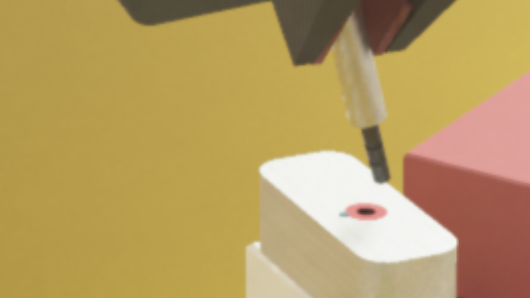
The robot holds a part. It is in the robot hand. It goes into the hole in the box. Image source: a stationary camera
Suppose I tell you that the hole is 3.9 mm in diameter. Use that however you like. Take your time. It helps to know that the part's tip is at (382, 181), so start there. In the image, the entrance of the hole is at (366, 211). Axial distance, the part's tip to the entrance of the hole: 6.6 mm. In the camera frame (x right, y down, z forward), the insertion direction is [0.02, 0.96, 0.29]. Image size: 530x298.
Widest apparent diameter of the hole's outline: 20 px
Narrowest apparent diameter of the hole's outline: 8 px
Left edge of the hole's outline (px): (355, 211)
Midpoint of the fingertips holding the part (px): (332, 19)
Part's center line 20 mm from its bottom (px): (361, 90)
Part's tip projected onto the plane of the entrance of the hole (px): (381, 212)
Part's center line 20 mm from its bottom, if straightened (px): (384, 83)

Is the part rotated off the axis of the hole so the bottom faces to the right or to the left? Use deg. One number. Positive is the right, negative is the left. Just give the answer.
12

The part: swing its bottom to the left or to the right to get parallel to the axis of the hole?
Left

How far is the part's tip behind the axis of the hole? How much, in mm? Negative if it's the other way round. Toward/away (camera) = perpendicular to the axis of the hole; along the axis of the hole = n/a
0

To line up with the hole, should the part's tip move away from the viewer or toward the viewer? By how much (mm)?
0 mm

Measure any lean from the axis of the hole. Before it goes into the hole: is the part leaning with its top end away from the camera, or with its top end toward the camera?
toward
